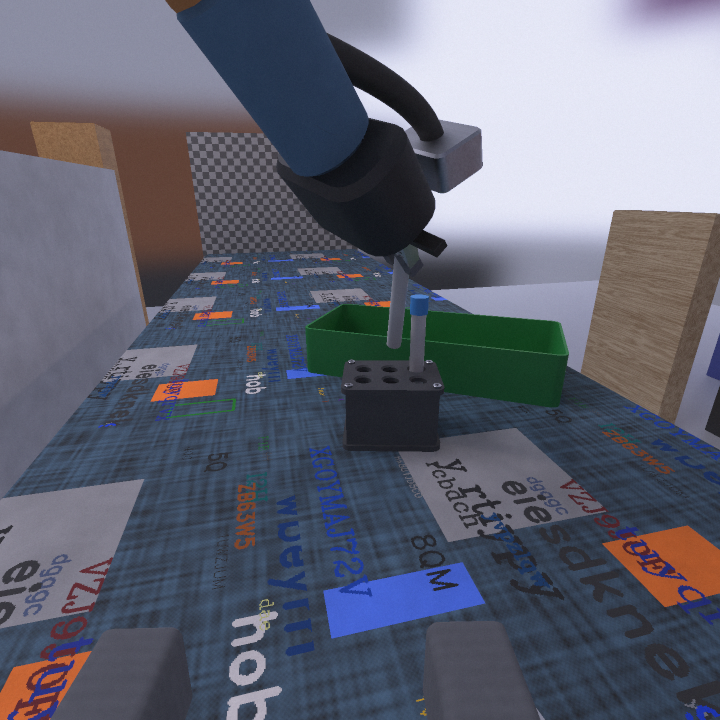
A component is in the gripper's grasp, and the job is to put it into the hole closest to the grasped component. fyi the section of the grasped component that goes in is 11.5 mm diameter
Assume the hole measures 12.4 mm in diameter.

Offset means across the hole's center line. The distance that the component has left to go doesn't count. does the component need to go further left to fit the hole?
yes
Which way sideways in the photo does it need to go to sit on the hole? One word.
left
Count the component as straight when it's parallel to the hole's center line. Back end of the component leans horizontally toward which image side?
Right
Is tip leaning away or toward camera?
away
